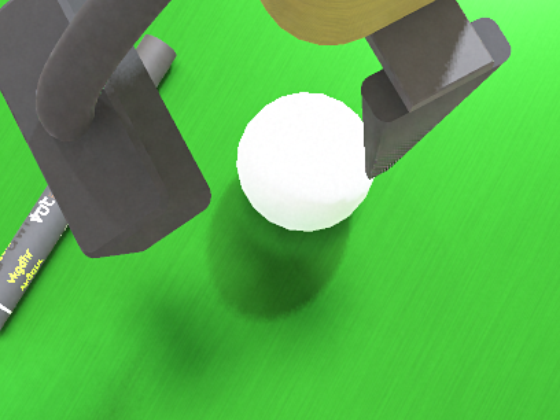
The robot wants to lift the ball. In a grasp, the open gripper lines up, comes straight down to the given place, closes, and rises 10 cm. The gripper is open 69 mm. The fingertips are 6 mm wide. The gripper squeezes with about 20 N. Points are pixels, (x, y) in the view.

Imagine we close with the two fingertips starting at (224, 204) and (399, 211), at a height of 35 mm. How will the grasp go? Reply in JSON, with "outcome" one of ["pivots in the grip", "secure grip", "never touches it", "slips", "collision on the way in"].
{"outcome": "slips"}
